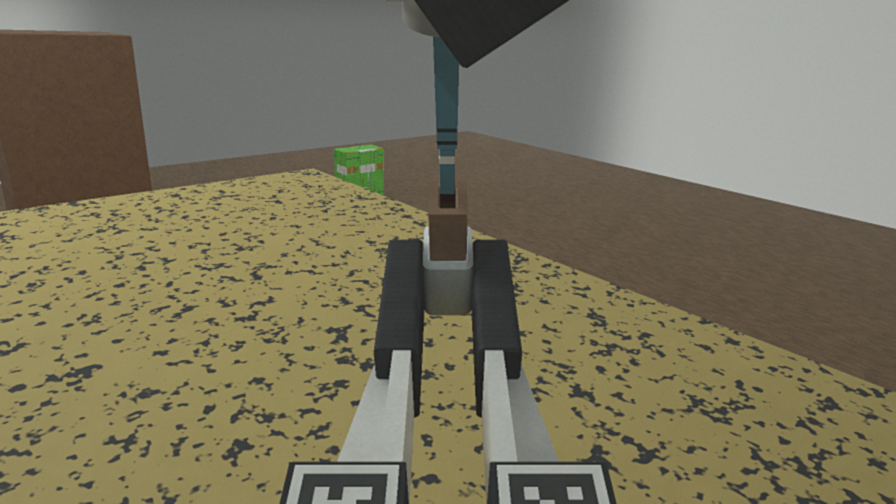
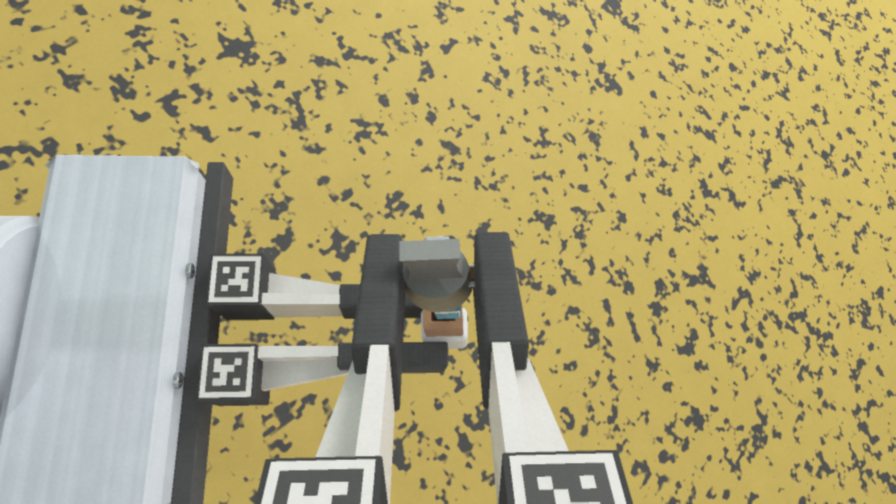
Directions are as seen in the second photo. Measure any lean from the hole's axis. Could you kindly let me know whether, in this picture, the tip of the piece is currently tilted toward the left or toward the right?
The tip is tilted toward the right.
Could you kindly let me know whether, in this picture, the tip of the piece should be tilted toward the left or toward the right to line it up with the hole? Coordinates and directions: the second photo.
The tip should be tilted toward the left.
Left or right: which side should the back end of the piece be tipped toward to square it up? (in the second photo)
Right
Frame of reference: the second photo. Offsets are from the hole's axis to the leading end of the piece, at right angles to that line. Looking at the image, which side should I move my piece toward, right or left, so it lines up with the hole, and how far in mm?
Left, 1.7 mm
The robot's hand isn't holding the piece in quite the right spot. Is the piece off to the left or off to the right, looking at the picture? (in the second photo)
It's off to the right.
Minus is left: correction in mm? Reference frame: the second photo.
-1.7 mm
